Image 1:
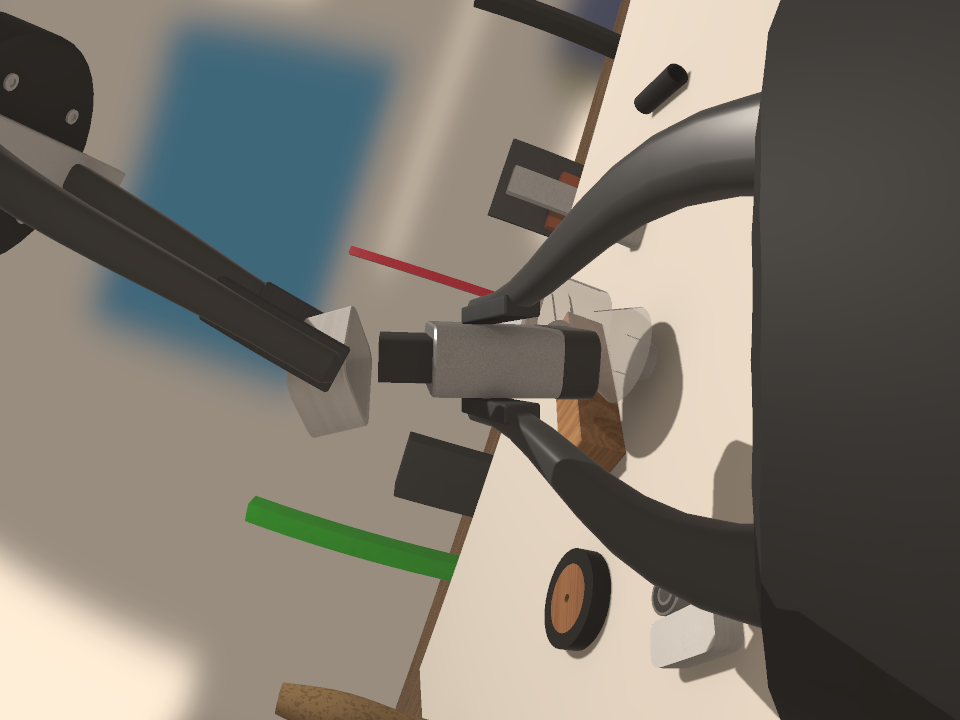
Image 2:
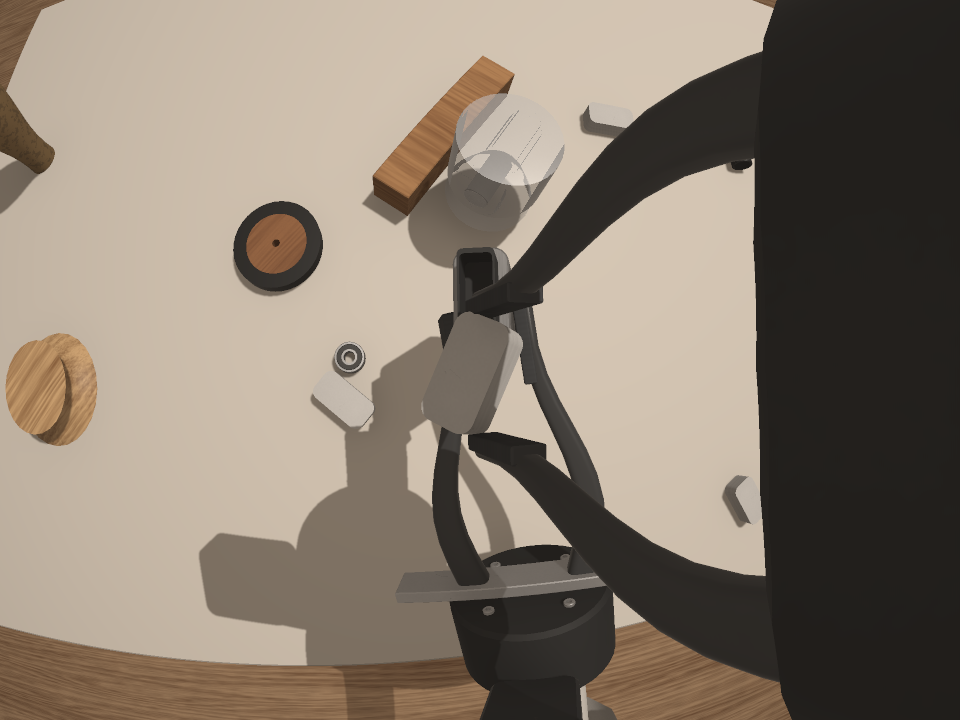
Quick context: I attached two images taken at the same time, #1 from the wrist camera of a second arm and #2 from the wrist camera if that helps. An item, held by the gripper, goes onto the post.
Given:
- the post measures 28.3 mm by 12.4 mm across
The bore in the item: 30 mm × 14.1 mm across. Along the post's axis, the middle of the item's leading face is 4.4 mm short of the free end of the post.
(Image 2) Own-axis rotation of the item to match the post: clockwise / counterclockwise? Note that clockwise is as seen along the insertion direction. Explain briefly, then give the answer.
Across its leading end, its midline runs from (460, 427) to (502, 326)
Matched to the post, that would run from (480, 432) to (481, 323)
So it's rolled about 24° clockwise
Answer: Counterclockwise
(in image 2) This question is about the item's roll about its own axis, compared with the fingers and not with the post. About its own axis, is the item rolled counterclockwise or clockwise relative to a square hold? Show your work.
Across its leading end, its midline runs from (460, 427) to (502, 326)
Square in the fingers, that would run from (479, 432) to (482, 323)
So it's rolled about 23° clockwise
Answer: Clockwise
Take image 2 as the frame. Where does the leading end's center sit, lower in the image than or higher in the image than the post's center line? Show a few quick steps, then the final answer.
Leading end at (481, 377), post at (476, 290)
Gap along the axis ≈ 4.4 mm
Pushed straight on, it lands at (482, 377)
Its miss has a component of 87.5 px down in the image
Scale that way ≈ 3.12 px/mm
Offset = 87.5 / 3.12 = 28.0 mm
Answer: Lower
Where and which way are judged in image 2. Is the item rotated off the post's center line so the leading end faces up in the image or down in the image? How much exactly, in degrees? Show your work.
Leading end at (481, 377)
10 mm back along its center line: (468, 373)
If it were straight, that would be at (477, 377)
The difference has a component of 4.2 px up in the image
At about 3.45 px/mm, that's 4.2 / 3.45 = 1.2 mm
Its tail end leans asin(1.2 / 10) = 7° that way, so its leading end points down in the image
Answer: 7° down
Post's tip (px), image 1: (379, 354)
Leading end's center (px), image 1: (359, 361)
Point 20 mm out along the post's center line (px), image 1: (313, 353)
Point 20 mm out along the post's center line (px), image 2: (467, 278)
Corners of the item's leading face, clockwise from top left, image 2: (478, 317), (527, 336), (484, 439), (437, 415)
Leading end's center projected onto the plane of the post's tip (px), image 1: (377, 361)
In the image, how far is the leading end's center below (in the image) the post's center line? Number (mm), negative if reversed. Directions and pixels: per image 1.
1.8
